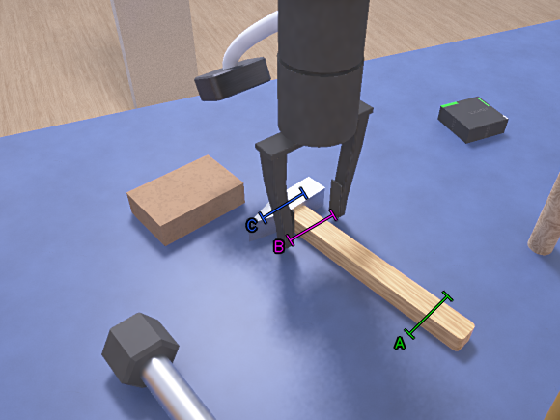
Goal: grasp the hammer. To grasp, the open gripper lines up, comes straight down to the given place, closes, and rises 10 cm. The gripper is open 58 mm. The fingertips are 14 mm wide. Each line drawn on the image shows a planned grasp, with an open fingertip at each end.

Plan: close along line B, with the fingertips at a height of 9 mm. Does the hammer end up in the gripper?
Yes.
